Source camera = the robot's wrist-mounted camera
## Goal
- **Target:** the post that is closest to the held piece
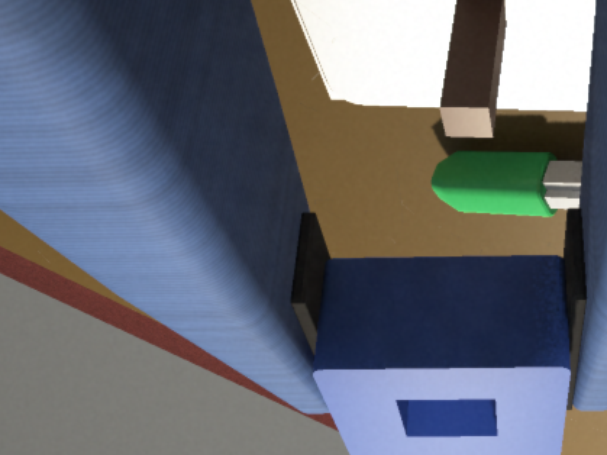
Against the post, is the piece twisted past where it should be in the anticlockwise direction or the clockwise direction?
clockwise

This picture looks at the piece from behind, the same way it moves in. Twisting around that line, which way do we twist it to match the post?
Counterclockwise.

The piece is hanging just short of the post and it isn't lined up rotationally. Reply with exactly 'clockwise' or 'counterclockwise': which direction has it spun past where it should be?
clockwise

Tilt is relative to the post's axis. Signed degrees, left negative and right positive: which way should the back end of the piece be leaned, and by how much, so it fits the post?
-5°

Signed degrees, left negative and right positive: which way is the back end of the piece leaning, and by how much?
+5°

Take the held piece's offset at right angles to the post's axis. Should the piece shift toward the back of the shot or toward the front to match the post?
Toward the back

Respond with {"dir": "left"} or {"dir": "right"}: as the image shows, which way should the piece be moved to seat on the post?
{"dir": "left"}

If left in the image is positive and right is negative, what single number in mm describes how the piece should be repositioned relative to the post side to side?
+1.7 mm

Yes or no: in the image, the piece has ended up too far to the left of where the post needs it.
No

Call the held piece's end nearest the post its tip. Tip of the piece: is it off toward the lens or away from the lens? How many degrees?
Away from the lens, 6°

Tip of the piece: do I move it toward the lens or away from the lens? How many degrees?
Toward the lens, 6°

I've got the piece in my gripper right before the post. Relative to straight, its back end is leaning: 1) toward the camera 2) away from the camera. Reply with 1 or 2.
1
